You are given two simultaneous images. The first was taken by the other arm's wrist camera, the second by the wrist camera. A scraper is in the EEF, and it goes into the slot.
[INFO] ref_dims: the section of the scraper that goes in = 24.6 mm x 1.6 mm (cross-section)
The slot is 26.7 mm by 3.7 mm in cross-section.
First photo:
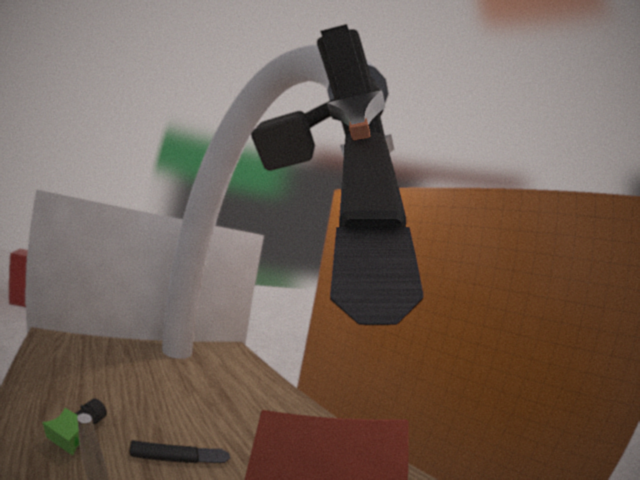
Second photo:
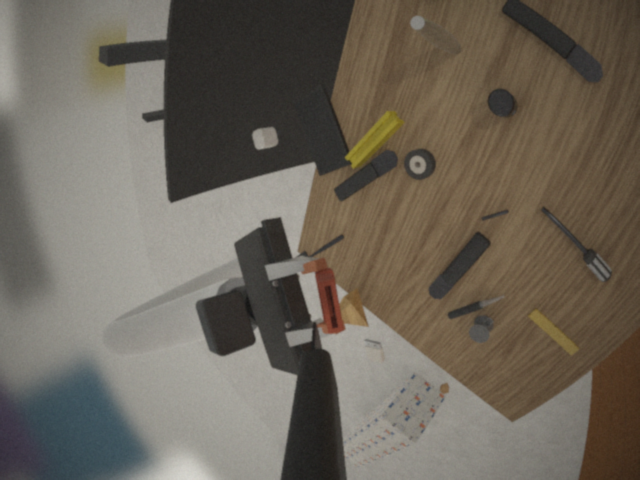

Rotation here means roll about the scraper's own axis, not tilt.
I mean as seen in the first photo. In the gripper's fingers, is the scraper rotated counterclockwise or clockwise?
Clockwise
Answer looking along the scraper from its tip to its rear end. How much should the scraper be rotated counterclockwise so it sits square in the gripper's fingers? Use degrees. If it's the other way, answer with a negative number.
12
